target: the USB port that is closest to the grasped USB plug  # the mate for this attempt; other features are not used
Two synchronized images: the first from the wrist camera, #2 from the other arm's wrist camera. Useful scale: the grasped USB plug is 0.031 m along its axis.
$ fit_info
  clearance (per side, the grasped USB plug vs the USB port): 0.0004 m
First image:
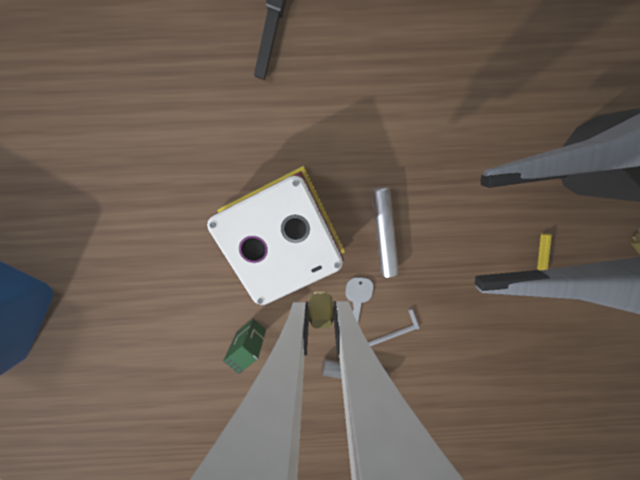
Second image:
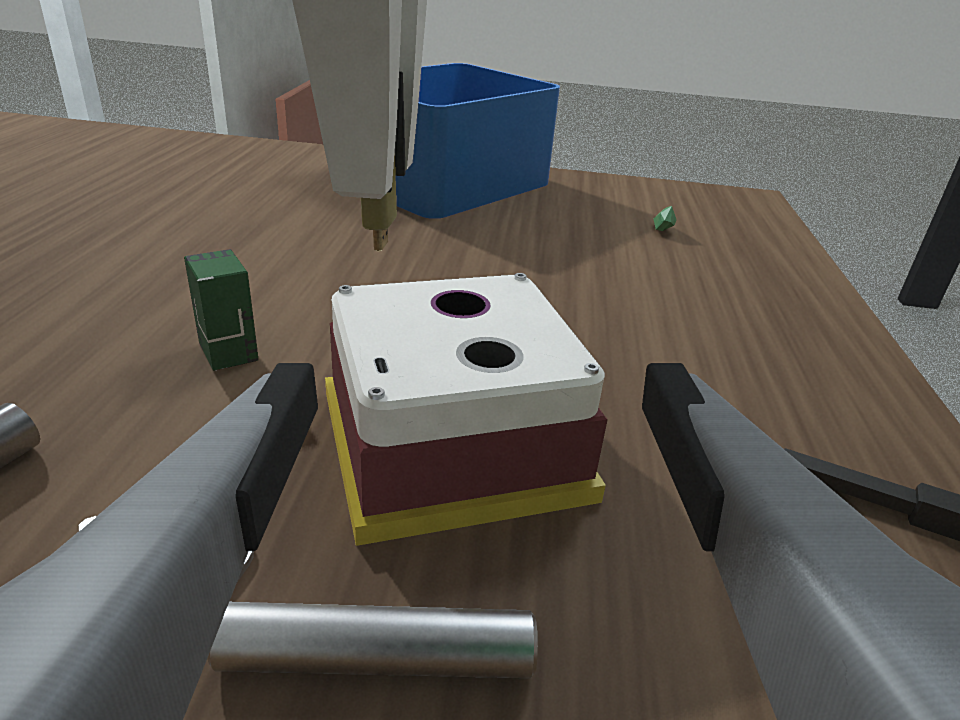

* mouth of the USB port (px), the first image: (316, 269)

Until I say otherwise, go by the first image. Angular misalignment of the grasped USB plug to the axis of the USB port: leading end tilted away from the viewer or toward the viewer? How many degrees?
toward, 2.4 degrees
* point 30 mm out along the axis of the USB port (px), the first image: (317, 286)
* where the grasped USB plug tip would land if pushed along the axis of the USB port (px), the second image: (382, 368)
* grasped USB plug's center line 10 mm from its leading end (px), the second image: (379, 211)
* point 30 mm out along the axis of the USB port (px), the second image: (380, 279)

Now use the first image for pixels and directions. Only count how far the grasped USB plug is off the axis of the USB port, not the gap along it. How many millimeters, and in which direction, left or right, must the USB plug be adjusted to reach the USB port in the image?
1.8 mm, left
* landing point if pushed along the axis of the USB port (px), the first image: (318, 267)

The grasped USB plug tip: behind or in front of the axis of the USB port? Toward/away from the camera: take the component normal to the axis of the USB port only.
in front
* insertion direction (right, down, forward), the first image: [-0.03, -0.28, 0.96]
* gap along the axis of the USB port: 41.3 mm
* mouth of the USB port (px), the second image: (381, 365)
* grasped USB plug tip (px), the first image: (320, 293)

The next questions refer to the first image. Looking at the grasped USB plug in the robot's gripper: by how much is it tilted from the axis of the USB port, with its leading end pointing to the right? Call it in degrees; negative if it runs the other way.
1.4
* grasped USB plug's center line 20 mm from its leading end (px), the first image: (321, 311)
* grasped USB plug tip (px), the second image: (381, 246)

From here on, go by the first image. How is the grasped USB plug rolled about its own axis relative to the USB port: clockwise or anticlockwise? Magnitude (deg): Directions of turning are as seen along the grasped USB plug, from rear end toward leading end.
clockwise, 24.9 degrees
